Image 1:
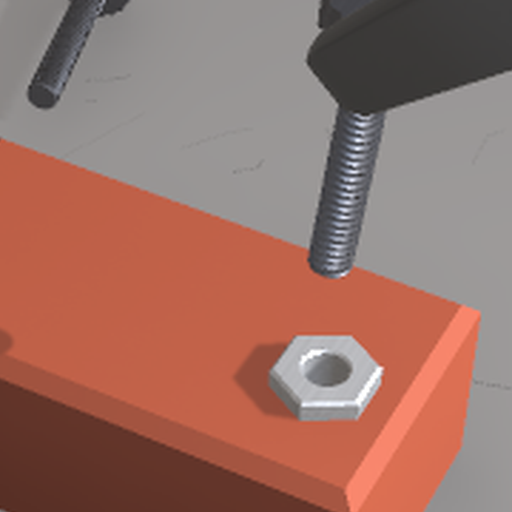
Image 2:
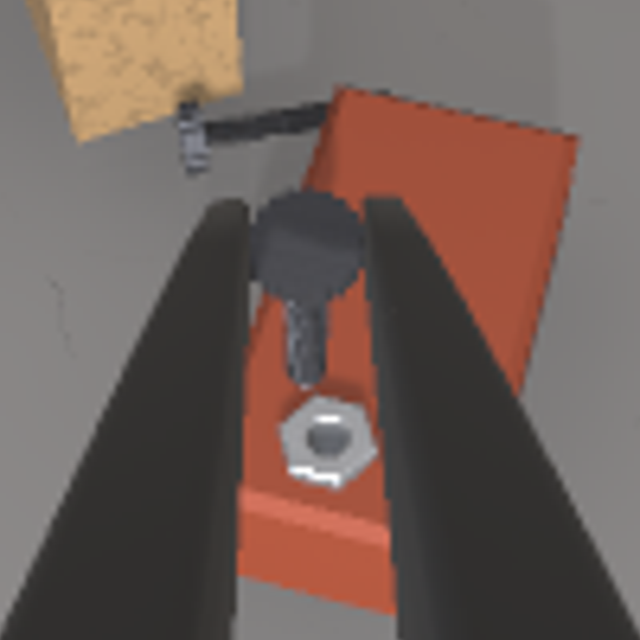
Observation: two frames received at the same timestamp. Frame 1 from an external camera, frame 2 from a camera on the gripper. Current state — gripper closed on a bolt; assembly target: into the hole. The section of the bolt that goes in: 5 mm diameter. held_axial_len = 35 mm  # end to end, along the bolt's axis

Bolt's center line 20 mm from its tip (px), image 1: [360, 117]
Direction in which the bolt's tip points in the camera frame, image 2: [0.05, 0.58, 0.81]
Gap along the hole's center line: 19 mm
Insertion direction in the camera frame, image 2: [0.06, 0.66, 0.75]
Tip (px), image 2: [305, 368]
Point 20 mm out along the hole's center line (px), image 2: [327, 363]
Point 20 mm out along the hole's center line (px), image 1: [334, 238]
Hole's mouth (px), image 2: [327, 436]
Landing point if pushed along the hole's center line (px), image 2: [307, 436]
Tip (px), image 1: [329, 264]
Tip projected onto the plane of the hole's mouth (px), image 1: [321, 383]

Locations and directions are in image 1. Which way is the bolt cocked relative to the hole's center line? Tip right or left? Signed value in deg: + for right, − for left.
-6

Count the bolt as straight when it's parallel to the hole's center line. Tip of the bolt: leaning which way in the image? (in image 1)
Left

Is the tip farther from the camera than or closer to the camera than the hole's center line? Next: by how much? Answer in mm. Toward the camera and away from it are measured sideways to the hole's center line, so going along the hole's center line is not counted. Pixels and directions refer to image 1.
Closer, 3 mm

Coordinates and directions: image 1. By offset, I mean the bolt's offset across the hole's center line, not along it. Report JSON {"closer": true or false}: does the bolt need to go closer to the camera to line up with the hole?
{"closer": false}
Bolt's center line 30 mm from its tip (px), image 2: [306, 259]
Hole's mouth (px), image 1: [326, 367]

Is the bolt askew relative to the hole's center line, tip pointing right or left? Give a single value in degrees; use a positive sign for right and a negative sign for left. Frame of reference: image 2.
-1
